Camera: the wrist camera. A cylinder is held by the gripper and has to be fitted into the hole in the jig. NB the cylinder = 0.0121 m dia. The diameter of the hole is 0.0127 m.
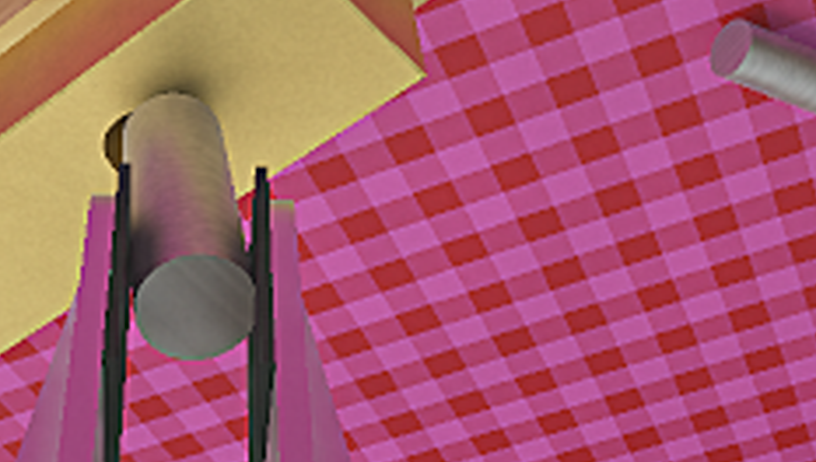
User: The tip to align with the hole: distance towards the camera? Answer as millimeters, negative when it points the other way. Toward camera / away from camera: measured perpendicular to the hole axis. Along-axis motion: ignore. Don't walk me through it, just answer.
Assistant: -4
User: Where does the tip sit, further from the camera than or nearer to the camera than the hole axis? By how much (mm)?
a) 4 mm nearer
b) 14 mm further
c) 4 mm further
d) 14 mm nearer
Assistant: a
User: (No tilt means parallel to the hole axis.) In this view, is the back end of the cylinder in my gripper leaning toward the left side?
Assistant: No
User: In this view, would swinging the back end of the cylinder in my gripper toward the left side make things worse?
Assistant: No
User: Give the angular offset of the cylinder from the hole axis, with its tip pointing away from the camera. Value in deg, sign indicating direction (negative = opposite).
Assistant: 17
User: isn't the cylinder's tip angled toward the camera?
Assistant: no
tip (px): [172, 139]
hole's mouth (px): [154, 146]
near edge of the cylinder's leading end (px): [172, 93]
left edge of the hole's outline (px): [103, 146]
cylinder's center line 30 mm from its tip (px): [190, 264]
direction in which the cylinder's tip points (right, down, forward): [-0.12, -0.43, 0.90]
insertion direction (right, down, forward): [-0.05, -0.67, 0.74]
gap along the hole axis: 3 mm
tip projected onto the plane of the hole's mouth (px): [172, 122]
